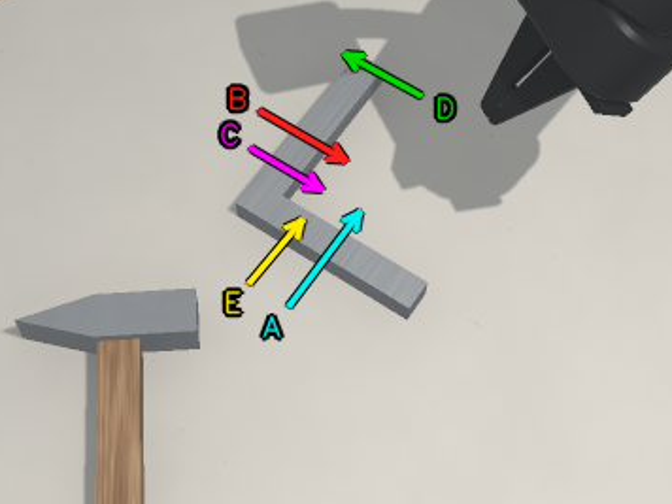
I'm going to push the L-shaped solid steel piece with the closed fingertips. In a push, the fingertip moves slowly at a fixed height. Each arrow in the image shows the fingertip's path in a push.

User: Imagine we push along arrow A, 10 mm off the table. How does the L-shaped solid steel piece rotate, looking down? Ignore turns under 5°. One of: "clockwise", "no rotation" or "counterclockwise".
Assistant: counterclockwise
